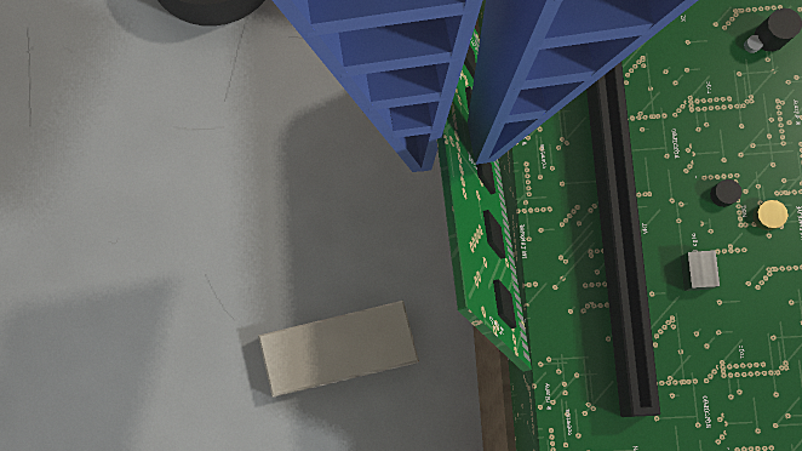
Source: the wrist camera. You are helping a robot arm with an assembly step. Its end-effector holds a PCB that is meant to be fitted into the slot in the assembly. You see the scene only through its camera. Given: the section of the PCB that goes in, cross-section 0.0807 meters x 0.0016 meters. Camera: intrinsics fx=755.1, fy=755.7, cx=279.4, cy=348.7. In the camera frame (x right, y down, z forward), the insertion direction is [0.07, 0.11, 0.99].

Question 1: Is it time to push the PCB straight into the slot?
No. Swing the PCB's rear end 30.0 degrees to the right and 12.6 degrees toward the bottom of the picture, pivoting on its leading end. Roll it 3.5 degrees clockwise, as seen from its rear end. Move the PCB 34.2 mm to the right and 3.6 mm toward the bottom of the picture. Then push it straight in.
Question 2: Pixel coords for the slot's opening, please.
(627, 231)
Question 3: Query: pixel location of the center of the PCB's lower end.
(498, 187)
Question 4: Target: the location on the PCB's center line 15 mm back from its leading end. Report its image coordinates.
(472, 149)
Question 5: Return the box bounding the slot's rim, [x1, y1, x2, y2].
[604, 69, 650, 401]
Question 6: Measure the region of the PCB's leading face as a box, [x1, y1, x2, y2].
[472, 41, 530, 362]
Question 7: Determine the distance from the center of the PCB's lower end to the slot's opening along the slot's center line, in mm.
22.9
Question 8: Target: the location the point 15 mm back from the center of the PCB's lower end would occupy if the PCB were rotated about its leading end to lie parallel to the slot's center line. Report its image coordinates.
(516, 160)
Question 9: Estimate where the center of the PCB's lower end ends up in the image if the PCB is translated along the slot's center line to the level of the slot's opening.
(477, 218)
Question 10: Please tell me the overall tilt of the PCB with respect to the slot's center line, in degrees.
33.1
